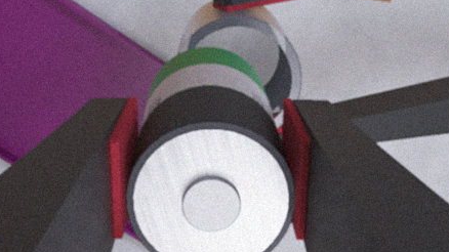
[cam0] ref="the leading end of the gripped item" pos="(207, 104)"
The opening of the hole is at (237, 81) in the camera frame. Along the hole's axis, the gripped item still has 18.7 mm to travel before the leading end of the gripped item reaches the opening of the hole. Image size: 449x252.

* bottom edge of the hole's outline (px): (237, 133)
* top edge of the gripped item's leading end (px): (206, 46)
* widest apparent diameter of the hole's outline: 109 px
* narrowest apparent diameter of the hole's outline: 106 px
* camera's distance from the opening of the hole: 16.6 cm
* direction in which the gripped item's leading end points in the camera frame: [-0.03, -0.37, 0.93]
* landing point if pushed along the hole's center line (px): (207, 84)
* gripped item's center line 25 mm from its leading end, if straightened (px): (206, 140)

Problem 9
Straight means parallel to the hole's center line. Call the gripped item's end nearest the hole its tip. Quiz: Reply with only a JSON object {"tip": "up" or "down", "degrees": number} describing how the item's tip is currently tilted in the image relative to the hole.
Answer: {"tip": "up", "degrees": 1.6}

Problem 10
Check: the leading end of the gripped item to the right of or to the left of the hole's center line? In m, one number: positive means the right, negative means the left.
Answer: -0.007

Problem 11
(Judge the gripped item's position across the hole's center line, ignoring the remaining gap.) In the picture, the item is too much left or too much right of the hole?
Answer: Too much left
